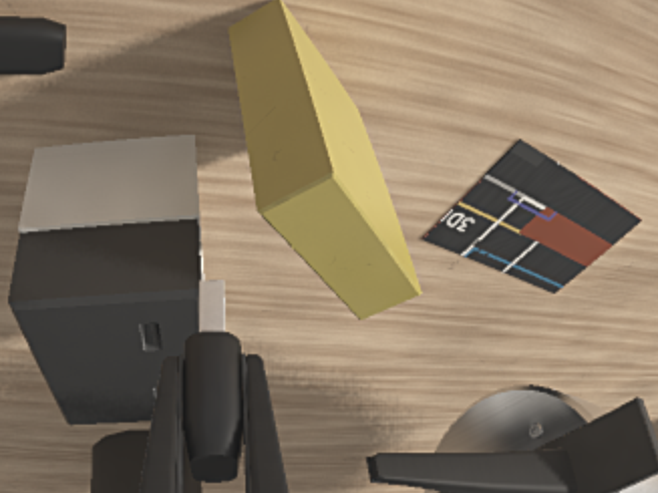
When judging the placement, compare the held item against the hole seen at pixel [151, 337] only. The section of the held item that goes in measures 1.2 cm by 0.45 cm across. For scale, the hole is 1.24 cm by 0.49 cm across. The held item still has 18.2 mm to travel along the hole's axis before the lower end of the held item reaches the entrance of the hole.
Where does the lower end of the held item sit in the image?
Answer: (212, 299)
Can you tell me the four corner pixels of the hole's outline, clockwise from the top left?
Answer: (138, 324), (158, 322), (163, 350), (144, 351)
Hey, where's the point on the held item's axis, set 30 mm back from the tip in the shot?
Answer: (214, 448)
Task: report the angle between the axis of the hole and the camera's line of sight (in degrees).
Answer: 56°
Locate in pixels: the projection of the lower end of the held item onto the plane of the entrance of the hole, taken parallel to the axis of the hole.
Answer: (207, 228)
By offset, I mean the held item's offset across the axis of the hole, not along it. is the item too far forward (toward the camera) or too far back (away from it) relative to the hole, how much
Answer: too far forward, 39.0 mm
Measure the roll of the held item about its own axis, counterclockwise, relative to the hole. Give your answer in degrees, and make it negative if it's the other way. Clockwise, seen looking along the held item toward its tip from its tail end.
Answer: 0
